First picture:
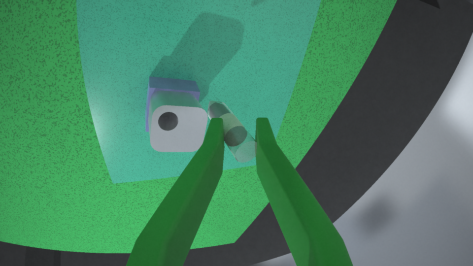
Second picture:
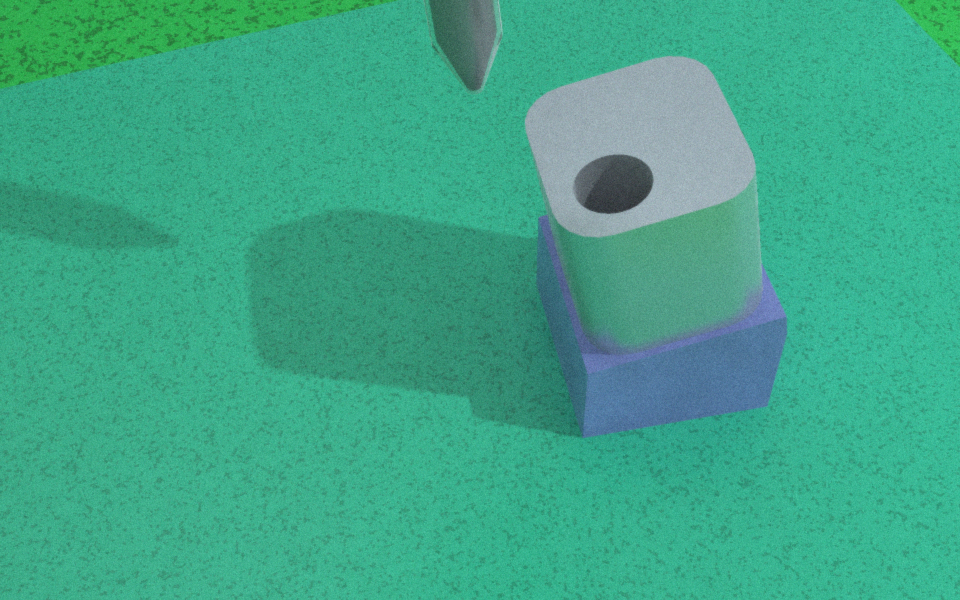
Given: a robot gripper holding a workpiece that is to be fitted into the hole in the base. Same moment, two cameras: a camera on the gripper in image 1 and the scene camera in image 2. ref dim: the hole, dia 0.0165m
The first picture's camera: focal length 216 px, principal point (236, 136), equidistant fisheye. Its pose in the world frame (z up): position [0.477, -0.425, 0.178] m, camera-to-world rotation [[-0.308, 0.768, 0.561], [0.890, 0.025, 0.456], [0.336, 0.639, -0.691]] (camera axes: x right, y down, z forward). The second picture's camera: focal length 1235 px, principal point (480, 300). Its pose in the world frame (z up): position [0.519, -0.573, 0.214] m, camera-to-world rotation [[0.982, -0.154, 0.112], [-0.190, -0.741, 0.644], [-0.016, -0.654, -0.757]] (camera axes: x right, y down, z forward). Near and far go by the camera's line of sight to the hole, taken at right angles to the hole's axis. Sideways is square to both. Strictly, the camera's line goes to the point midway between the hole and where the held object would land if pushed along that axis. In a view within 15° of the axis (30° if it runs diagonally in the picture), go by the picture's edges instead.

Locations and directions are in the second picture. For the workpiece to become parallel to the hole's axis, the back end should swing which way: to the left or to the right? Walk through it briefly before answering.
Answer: Leading end at (474, 89)
20 mm back along its center line: (462, 10)
If it were straight, that would be at (453, 15)
The difference has a component of 10.2 px to the right
At about 4.94 px/mm, that's 10.2 / 4.94 = 2.1 mm
Its back end leans asin(2.1 / 20) = 6° that way, so its leading end points to the left
Answer: Left
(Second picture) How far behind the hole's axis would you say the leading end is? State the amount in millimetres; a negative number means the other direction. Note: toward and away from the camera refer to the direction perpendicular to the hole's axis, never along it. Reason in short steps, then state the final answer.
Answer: The second picture: leading end at (474, 89), hole at (613, 183)
The first picture: leading end at (211, 102), hole at (168, 121)
Let g be the gap along the axis, d the offset away from the second picture's camera, and s the offset to the right in the second picture
s ≈ -23.4 mm
In the second picture it looks 25.6 mm out along the axis: 0.69 g + 0.72 d + 0.05 s = 25.6
In the first picture it looks 35.2 mm across the axis (right is positive): 0.91 d - 0.42 s = 35.2
Solving: g = 9.7 mm, d = 27.9 mm
Answer: 27.9
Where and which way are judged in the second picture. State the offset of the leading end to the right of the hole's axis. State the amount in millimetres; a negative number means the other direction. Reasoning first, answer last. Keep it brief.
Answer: Leading end at (474, 89), hole at (613, 183)
Gap along the axis ≈ 9.5 mm
Pushed straight in, it lands at (483, 120)
Its miss has a component of 110.6 px to the left
Scale that way ≈ 4.72 px/mm
Offset = 110.6 / 4.72 = 23.4 mm
Answer: -23.4
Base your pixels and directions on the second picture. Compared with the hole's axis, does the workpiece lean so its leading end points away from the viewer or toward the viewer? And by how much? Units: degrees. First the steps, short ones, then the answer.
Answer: If it were straight, the workpiece would be seen about 50° from end-on
It's seen about 53° from end-on
Its back end leans 53 - 50 = 3° away from the viewer, so its leading end points toward the viewer
Answer: Toward, 3°
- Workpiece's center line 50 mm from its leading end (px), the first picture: (239, 140)
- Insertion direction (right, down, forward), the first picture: [-0.39, -0.47, 0.79]
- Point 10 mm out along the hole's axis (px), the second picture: (606, 149)
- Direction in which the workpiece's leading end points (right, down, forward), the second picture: [0.12, 0.68, 0.73]
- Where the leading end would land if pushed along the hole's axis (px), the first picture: (207, 98)
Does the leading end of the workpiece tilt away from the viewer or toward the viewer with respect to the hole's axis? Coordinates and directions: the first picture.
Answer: Toward
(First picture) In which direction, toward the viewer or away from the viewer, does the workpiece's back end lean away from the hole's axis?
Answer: Away
